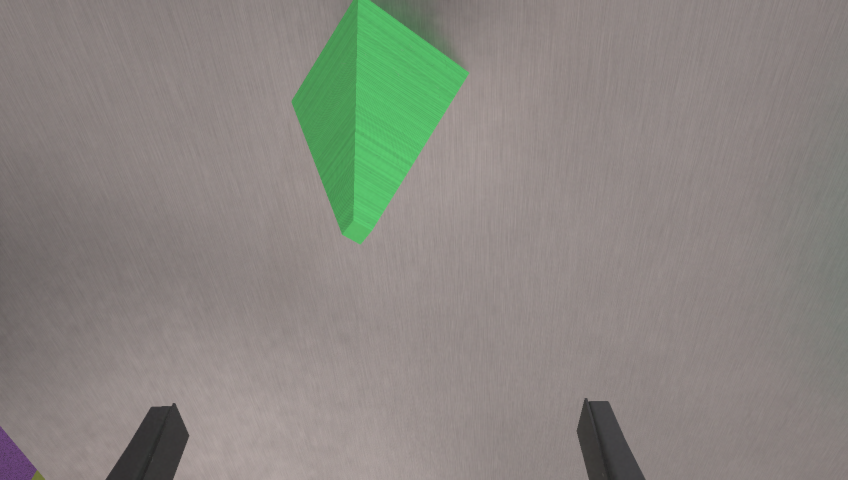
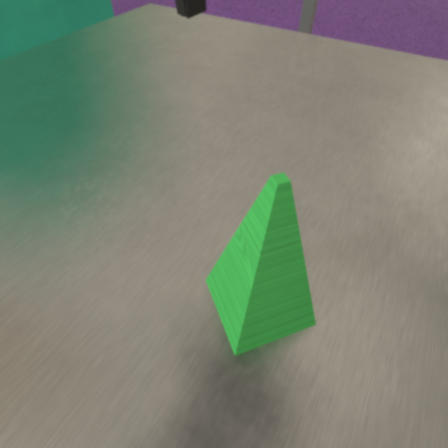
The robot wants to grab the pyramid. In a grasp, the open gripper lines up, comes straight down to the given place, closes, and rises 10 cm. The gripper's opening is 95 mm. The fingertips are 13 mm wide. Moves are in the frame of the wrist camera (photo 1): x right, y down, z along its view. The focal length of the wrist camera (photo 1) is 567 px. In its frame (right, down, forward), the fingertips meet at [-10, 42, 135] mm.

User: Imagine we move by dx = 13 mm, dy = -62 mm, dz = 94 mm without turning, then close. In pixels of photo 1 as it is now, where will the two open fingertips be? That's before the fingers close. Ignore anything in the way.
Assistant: [314, 192] and [548, 189]

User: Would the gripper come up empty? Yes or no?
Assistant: Yes

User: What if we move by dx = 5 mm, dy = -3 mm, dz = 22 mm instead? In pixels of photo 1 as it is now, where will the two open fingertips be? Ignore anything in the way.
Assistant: [234, 383] and [576, 379]

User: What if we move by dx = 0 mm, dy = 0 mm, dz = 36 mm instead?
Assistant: [233, 381] and [547, 378]

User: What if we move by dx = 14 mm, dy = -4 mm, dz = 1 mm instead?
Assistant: [243, 401] and [637, 396]

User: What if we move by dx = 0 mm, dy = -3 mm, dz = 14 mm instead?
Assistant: [205, 390] and [565, 386]

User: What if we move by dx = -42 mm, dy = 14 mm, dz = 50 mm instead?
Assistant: [119, 415] and [410, 412]
